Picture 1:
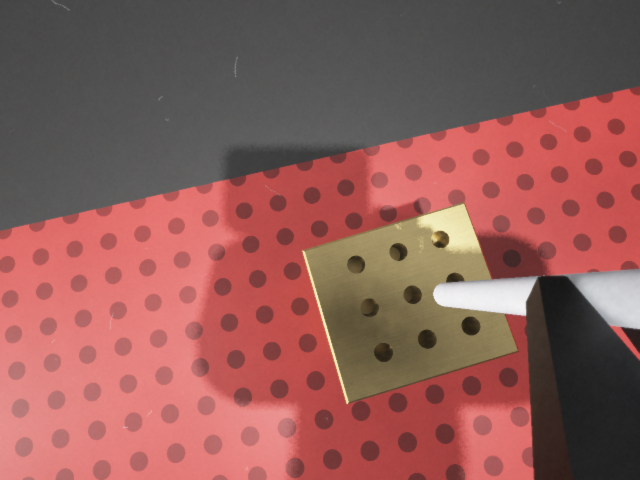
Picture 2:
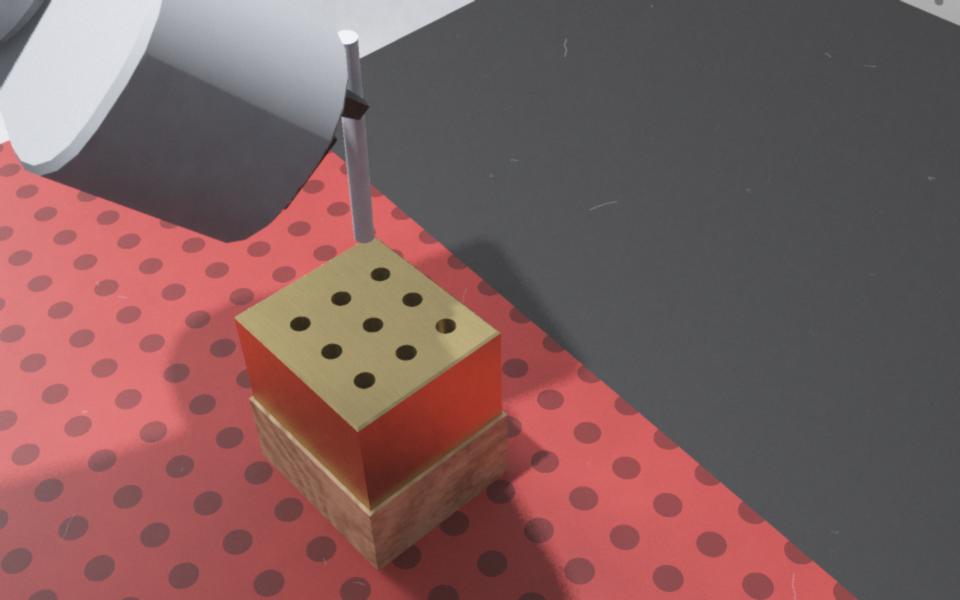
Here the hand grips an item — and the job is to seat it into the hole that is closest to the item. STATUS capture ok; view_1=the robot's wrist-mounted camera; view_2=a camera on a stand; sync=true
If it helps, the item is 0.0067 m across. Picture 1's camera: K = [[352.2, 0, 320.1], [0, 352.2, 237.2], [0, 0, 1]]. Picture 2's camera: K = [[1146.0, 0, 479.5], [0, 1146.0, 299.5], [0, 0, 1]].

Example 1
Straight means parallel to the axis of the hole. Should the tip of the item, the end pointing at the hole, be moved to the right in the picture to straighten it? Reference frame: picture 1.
Yes

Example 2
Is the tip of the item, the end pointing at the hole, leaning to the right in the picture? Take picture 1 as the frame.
No
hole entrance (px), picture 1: (412, 294)
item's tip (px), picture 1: (445, 294)
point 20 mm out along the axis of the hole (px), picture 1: (425, 295)
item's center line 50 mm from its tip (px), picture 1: (567, 297)
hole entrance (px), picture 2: (372, 324)
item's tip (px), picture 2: (364, 236)
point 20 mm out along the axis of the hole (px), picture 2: (367, 283)
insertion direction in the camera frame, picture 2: [0.02, 0.71, 0.71]
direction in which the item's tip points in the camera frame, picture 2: [-0.01, 0.69, 0.73]
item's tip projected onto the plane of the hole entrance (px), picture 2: (375, 324)
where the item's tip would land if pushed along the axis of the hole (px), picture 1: (412, 292)
